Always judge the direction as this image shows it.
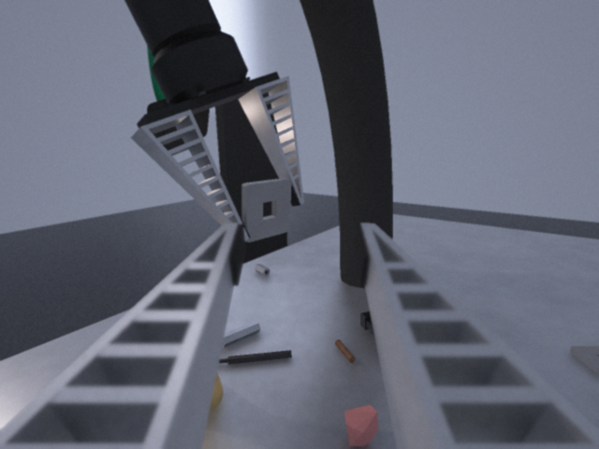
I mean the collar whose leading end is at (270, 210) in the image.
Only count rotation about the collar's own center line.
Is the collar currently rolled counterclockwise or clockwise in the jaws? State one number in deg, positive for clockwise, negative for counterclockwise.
18
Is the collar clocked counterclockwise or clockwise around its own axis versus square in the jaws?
clockwise
